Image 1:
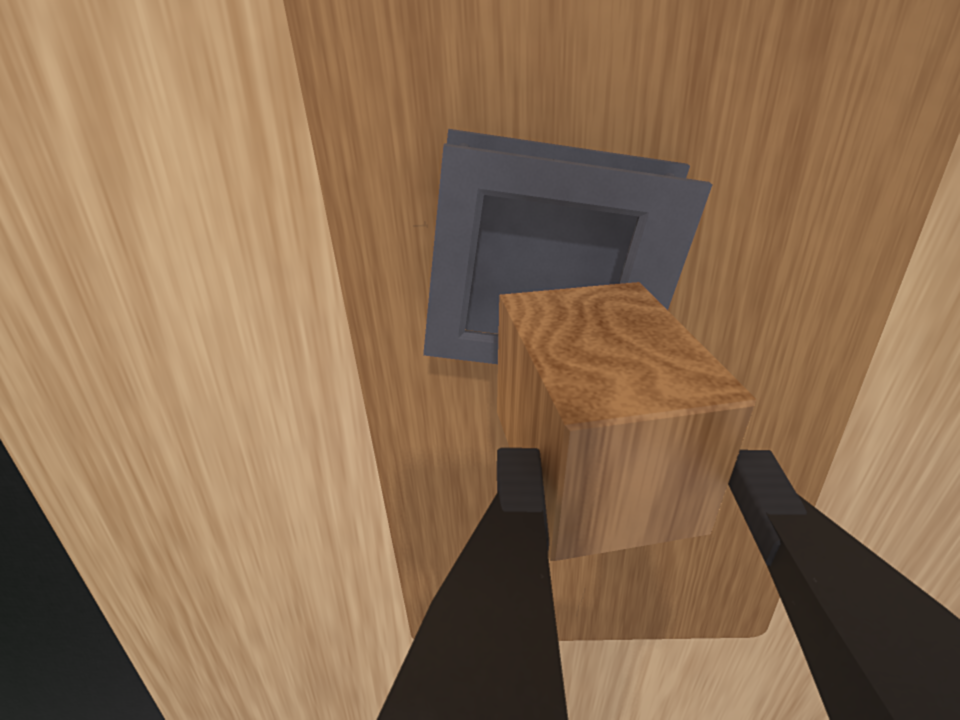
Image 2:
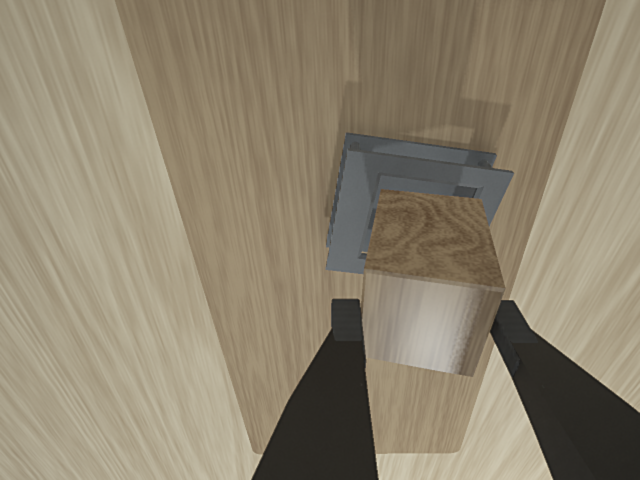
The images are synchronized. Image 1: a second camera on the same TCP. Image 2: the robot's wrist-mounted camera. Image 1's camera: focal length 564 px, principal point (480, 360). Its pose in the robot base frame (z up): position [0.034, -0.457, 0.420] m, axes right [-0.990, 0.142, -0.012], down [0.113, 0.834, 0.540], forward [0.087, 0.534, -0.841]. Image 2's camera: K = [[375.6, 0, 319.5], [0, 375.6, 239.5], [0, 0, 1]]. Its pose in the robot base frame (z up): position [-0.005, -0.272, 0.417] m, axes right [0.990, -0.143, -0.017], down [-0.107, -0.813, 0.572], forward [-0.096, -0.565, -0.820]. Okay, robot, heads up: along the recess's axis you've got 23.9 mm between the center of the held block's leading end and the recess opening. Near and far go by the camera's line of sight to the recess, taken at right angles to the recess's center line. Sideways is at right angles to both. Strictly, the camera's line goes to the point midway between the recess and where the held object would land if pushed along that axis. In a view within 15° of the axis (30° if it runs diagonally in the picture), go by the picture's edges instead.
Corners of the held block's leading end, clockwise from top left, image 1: (501, 295), (634, 283), (616, 393), (499, 407)
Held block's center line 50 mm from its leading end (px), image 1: (636, 468)
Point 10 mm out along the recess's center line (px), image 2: (420, 236)
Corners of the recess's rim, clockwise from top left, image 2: (381, 176), (478, 189), (446, 266), (361, 256)
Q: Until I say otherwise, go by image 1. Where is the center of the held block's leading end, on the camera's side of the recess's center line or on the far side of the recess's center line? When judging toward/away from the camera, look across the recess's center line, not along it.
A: Far side
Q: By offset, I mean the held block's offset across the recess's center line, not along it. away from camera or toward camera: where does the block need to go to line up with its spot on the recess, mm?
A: toward camera, 11.2 mm
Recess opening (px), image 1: (547, 279)
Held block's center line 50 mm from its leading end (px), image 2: (422, 314)
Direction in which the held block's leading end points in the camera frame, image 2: [0.22, -0.55, 0.81]
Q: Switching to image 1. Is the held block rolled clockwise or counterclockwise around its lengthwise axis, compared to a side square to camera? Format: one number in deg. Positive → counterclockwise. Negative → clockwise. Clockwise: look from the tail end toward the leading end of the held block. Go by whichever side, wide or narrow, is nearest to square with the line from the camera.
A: -30
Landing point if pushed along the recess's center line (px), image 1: (555, 310)
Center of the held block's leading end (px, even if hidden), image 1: (563, 348)
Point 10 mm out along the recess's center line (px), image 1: (550, 293)
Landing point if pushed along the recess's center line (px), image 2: (412, 206)
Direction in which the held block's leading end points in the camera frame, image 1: [-0.20, -0.54, 0.82]
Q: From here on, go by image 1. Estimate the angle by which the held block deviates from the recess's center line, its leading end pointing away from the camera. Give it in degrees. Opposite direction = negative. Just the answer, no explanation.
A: -4
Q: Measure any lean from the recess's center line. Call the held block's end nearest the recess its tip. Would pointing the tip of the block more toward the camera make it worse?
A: Yes
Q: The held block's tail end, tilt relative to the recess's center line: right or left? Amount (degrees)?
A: Right, 11°
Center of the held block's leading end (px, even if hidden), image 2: (422, 233)
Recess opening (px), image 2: (416, 224)
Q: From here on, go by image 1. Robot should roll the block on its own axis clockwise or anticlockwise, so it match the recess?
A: clockwise
